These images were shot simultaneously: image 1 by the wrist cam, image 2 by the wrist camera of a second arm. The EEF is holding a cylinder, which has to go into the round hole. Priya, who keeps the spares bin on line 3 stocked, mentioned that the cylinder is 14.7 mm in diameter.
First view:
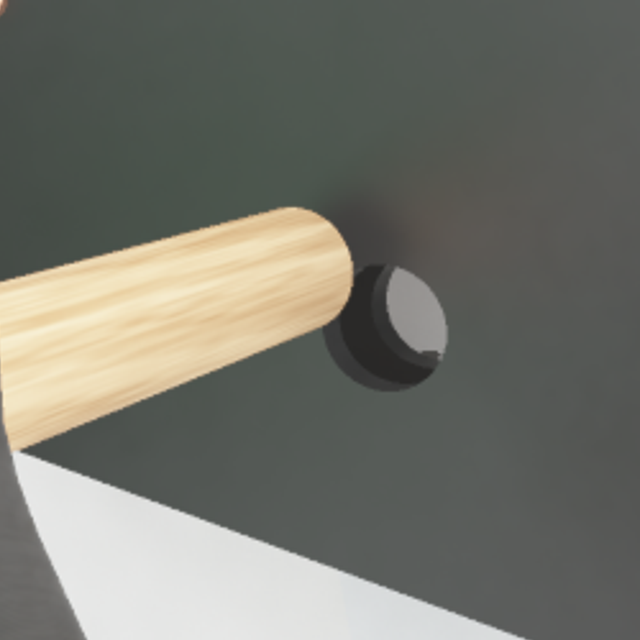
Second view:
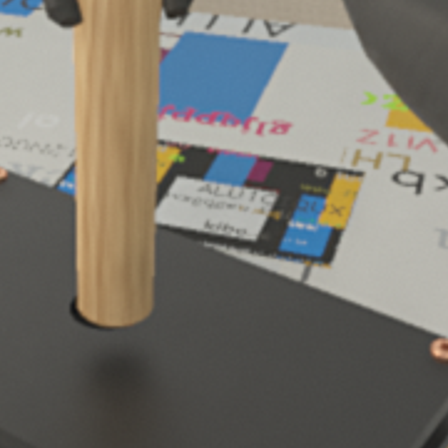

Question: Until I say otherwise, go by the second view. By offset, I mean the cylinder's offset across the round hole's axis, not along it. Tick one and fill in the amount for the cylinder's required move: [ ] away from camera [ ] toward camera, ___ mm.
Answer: Away from camera, 10.5 mm
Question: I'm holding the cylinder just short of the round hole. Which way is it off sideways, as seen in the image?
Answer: Right.
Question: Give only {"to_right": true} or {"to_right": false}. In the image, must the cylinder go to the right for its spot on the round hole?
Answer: {"to_right": false}
